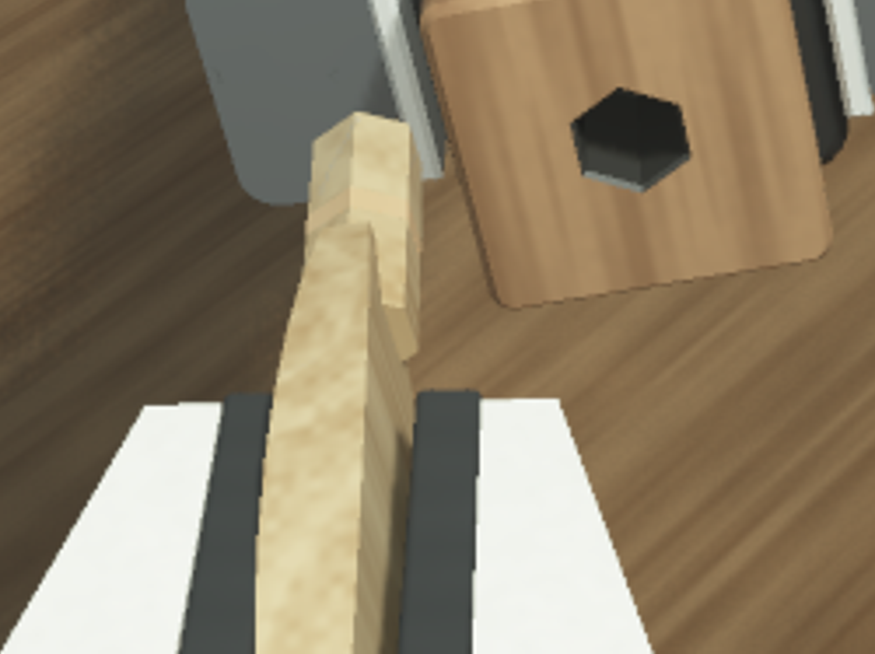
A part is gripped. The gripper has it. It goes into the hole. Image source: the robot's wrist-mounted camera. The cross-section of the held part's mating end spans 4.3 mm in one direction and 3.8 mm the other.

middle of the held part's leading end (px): (368, 151)
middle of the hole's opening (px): (630, 140)
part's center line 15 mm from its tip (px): (351, 472)
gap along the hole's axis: 1.9 mm
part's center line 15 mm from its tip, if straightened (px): (336, 424)
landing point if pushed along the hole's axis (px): (372, 122)
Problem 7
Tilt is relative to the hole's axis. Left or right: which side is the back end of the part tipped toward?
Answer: Right
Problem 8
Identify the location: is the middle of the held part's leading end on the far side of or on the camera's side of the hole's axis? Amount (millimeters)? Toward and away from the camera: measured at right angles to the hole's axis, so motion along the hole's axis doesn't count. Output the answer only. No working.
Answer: camera's side, 0.5 mm
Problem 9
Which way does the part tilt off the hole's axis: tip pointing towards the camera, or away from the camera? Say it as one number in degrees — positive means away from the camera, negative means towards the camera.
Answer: -8
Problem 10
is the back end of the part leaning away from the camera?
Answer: yes
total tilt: 8 degrees
